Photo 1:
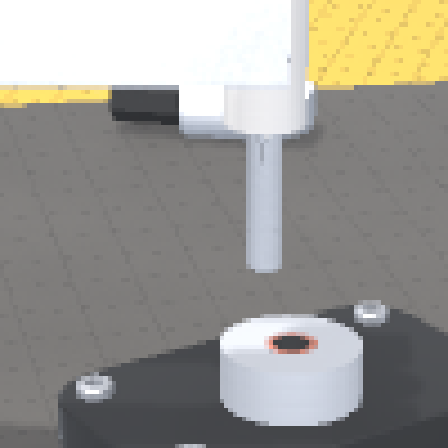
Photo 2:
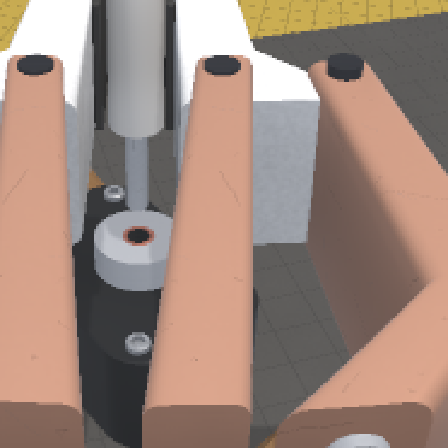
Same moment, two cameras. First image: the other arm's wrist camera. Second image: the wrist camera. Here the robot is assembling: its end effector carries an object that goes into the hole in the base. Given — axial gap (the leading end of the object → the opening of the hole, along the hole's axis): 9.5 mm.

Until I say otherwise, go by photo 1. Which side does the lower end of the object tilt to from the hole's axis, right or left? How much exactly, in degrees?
0°

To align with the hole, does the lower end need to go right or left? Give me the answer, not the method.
right

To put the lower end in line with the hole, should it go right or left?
right

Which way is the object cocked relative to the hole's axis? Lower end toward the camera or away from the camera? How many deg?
0°
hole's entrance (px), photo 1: [291, 343]
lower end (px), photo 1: [264, 269]
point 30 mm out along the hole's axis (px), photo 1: [294, 100]
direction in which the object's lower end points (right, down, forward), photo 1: [-0.04, 0.87, 0.49]
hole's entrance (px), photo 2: [138, 235]
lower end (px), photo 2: [137, 206]
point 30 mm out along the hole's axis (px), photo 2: [137, 101]
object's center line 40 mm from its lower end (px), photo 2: [135, 9]
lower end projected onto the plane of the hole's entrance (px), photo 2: [137, 246]
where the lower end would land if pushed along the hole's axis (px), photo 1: [264, 342]

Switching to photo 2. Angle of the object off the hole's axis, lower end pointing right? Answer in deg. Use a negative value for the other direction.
0
